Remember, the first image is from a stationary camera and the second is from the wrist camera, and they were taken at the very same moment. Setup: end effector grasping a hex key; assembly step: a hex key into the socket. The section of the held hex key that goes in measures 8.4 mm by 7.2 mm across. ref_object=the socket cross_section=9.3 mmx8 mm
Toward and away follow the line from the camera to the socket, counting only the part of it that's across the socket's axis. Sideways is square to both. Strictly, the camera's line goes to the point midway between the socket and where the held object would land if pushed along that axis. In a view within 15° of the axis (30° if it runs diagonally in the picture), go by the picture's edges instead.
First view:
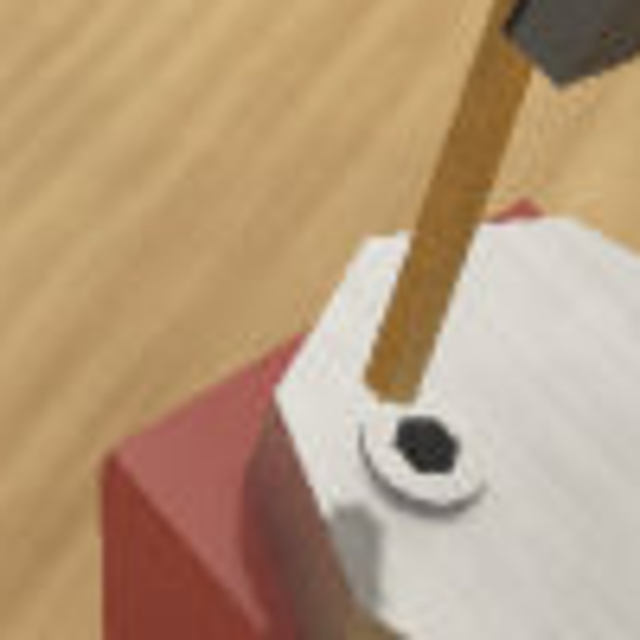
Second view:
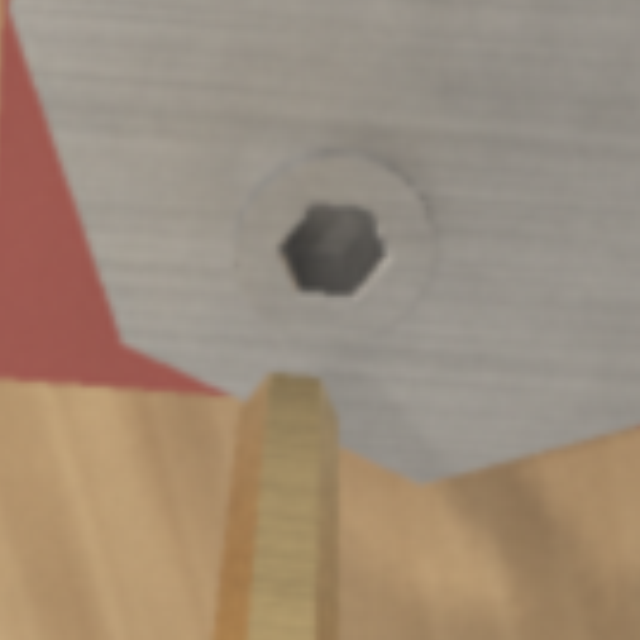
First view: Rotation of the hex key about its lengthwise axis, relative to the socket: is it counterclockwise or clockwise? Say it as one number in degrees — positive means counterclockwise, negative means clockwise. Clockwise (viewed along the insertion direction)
0
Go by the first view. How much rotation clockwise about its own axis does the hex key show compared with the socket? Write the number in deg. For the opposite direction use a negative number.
0
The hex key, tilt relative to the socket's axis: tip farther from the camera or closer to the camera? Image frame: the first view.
closer
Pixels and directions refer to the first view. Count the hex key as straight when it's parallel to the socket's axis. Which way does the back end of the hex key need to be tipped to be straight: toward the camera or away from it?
The back end needs to be tipped toward the camera.
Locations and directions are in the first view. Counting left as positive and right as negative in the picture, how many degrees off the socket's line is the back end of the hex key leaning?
3°
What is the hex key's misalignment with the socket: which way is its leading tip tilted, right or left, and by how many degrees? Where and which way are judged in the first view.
Right, 3 degrees
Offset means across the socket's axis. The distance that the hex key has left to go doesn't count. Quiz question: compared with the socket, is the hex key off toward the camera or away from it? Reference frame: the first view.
Toward it
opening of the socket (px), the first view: (427, 443)
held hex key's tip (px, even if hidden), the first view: (389, 385)
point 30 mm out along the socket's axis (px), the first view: (494, 290)
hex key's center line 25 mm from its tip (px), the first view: (443, 233)
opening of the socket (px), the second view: (333, 253)
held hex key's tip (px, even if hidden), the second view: (289, 413)
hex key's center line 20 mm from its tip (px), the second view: (284, 509)
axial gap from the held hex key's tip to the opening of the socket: 0.013 m
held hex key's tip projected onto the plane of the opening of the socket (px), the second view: (279, 344)
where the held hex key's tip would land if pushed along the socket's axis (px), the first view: (361, 453)
